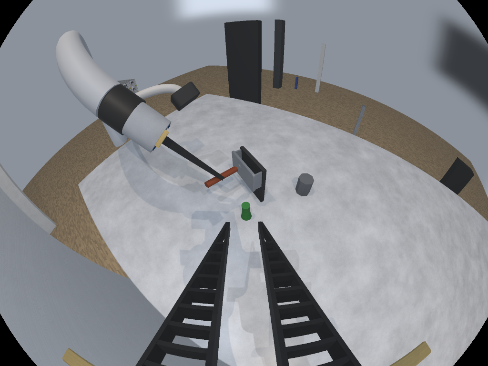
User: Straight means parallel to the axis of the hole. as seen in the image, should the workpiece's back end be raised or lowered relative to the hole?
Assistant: it should be raised.

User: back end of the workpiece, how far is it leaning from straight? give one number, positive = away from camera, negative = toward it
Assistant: -11°

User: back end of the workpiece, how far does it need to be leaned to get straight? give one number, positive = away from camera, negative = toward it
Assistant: +11°
